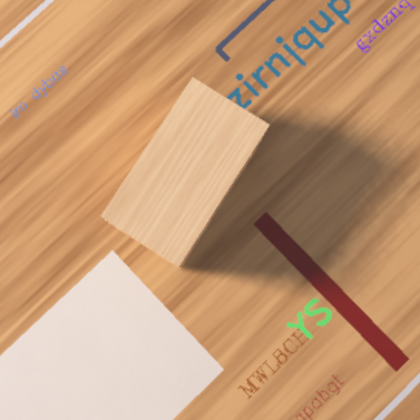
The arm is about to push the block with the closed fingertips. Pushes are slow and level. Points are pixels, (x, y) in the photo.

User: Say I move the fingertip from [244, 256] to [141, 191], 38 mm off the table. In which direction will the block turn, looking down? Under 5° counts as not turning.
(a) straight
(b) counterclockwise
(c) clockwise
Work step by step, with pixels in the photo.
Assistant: In the photo, it goes mostly left.
The center of mass is at [185, 179]. Projected to the push's height, it's at [185, 174].
The push's line passes below the center of mass.
Pushing left, below the center of mass, turns it clockwise.
Answer: c
